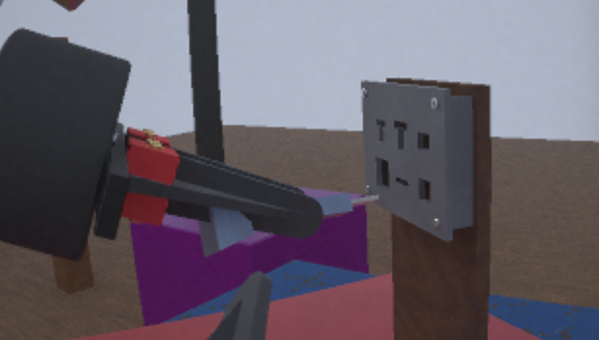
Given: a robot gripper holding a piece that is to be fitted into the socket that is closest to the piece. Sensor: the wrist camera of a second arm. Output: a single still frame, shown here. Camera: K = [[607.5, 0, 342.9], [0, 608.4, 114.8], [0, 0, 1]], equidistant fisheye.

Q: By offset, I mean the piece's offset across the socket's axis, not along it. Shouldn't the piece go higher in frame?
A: Yes
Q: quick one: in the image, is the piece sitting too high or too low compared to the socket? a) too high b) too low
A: b
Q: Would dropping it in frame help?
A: No
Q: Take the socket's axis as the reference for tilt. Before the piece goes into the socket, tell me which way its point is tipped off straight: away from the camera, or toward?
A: Away
